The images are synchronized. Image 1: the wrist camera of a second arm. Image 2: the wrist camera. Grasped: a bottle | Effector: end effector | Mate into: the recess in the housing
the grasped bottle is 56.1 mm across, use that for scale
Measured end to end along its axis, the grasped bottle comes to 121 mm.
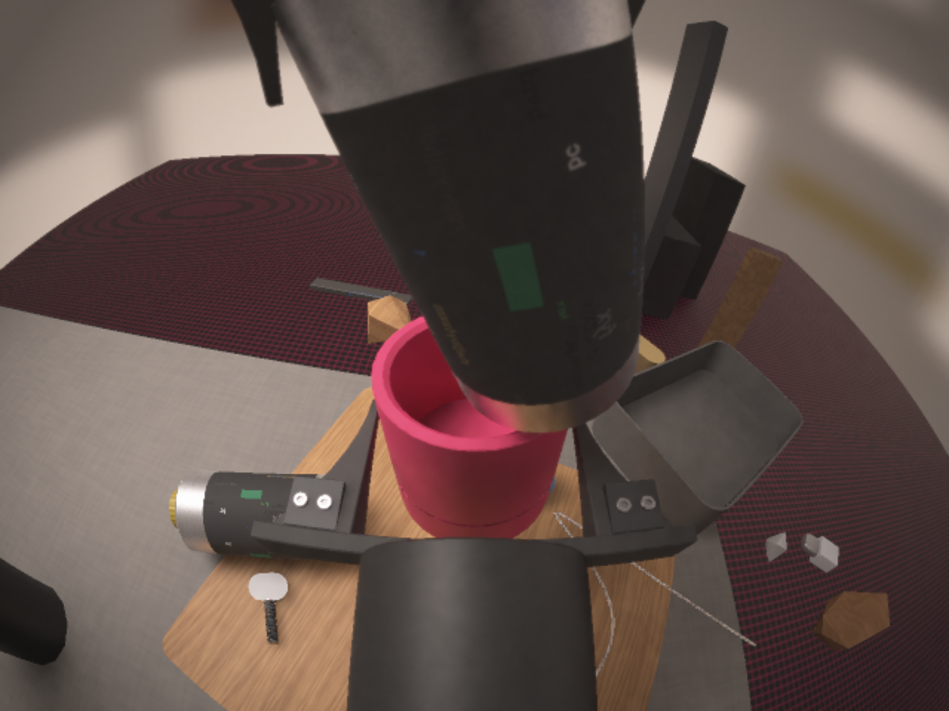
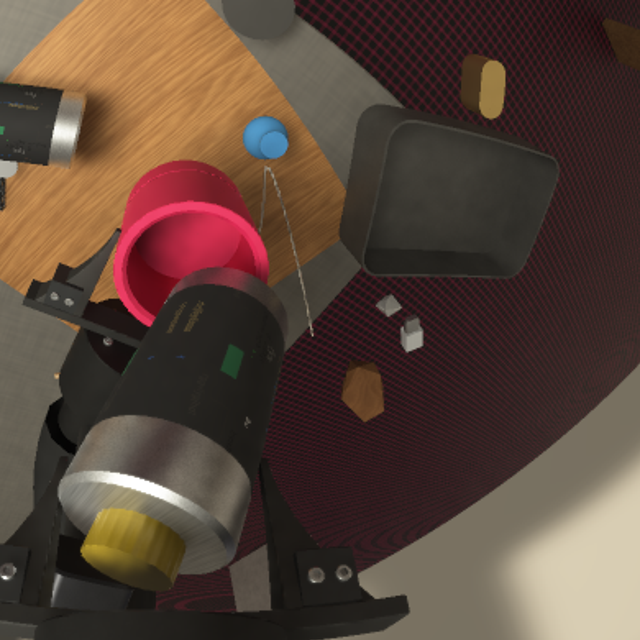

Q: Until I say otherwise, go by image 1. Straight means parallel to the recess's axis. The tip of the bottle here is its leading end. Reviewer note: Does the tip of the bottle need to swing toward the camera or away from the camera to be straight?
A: The tip needs to swing 12° toward the camera.

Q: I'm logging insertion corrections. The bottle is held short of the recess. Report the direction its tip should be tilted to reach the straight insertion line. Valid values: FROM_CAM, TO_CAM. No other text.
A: TO_CAM

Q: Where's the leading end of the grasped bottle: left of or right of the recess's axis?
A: Right

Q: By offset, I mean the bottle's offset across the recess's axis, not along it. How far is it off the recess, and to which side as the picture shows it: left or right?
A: 22.3 mm to the right

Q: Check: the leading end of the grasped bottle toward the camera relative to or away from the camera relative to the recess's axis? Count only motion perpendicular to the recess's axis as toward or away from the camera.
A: Toward

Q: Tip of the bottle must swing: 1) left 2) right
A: 1

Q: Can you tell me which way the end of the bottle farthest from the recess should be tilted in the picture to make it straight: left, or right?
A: Right
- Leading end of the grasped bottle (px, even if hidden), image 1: (546, 353)
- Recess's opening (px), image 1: (475, 364)
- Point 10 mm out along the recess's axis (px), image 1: (475, 341)
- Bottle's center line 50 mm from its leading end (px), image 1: (514, 214)
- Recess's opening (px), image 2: (191, 275)
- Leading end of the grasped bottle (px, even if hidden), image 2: (227, 319)
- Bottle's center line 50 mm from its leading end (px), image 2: (197, 396)
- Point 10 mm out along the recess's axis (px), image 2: (192, 286)
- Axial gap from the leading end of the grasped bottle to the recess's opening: 11.4 mm
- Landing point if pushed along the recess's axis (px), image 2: (224, 305)
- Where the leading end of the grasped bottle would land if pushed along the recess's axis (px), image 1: (542, 379)

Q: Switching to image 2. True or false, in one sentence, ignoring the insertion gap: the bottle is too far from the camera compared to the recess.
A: True, it is too far from the camera.
